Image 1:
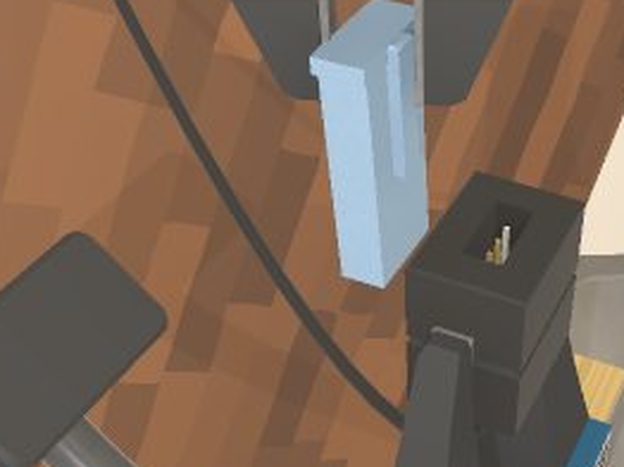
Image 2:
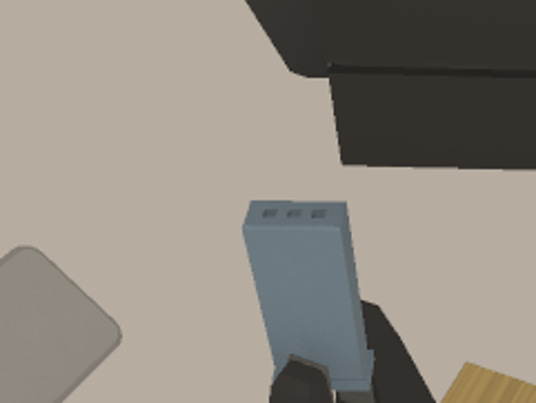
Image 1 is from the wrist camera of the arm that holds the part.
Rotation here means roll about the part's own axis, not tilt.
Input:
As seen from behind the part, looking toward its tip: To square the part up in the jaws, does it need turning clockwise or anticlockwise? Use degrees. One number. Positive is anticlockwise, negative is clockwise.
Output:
23.0
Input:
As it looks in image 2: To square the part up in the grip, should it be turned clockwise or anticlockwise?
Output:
Clockwise
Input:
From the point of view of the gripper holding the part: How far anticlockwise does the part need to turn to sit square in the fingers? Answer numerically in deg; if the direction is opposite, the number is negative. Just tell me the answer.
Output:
23.0
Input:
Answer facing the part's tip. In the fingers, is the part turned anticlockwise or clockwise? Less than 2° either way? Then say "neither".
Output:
Anticlockwise
